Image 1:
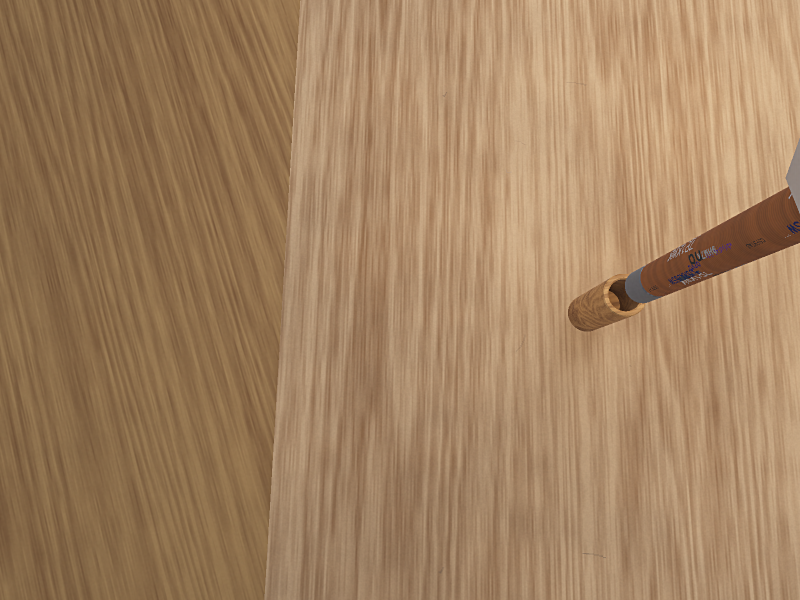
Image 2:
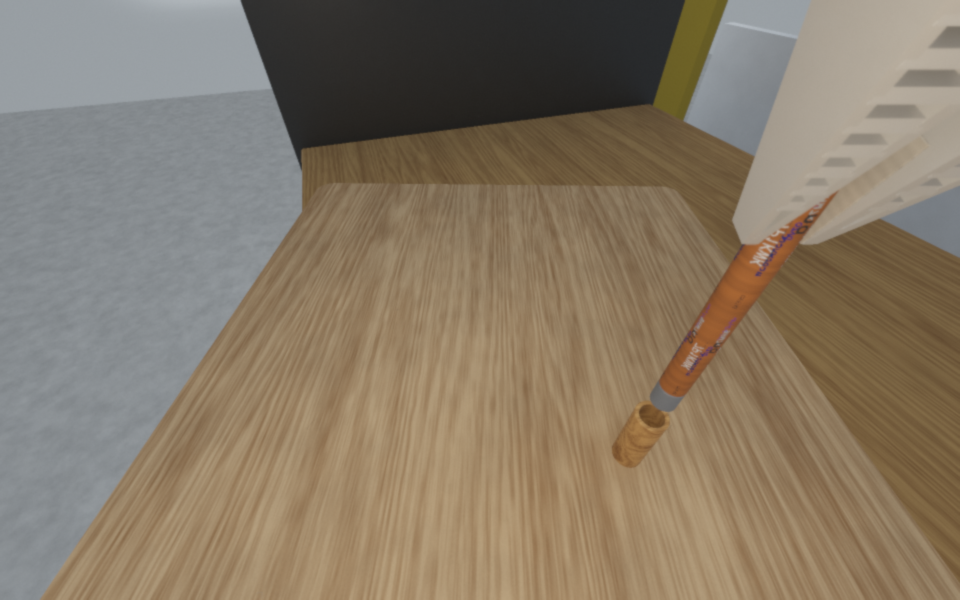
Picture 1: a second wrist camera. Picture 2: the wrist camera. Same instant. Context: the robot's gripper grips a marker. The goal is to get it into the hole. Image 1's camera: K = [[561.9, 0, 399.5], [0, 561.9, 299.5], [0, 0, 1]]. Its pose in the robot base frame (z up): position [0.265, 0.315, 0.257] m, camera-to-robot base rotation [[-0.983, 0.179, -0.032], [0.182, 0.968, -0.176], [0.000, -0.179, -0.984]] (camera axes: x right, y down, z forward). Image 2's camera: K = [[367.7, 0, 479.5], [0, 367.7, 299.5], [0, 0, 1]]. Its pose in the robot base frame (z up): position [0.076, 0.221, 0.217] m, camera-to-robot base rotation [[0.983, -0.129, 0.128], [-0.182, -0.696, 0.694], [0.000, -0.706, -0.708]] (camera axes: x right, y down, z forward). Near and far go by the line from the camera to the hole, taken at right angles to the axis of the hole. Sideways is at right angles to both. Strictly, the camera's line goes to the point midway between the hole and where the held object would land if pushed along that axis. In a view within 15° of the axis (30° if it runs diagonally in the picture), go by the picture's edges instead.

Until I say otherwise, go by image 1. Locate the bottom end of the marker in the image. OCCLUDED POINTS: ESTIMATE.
[640, 287]
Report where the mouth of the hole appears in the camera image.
[625, 295]
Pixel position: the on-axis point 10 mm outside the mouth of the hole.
[636, 289]
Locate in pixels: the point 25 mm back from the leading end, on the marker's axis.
[674, 271]
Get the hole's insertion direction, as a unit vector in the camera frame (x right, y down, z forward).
[0.00, 0.18, 0.98]
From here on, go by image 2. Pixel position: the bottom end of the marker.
[662, 401]
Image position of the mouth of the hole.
[652, 415]
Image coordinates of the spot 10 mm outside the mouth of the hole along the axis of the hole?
[659, 405]
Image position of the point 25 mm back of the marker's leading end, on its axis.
[683, 370]
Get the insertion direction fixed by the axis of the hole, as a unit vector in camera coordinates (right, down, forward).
[0.00, 0.71, 0.71]
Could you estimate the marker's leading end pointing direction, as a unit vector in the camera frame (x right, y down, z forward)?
[0.00, 0.71, 0.71]
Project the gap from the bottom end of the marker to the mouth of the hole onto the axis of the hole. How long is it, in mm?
13.7 mm
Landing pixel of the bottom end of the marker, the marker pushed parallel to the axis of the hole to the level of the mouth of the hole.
[652, 415]
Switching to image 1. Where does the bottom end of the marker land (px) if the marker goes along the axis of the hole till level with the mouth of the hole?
[625, 294]
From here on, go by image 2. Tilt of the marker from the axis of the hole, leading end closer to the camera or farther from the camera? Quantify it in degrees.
0.1° closer
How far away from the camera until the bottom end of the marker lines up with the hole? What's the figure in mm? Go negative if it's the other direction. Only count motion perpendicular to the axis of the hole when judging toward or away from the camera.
0.1
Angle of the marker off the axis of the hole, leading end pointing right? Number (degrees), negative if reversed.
0.1
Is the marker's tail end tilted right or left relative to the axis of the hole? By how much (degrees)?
0.1° left
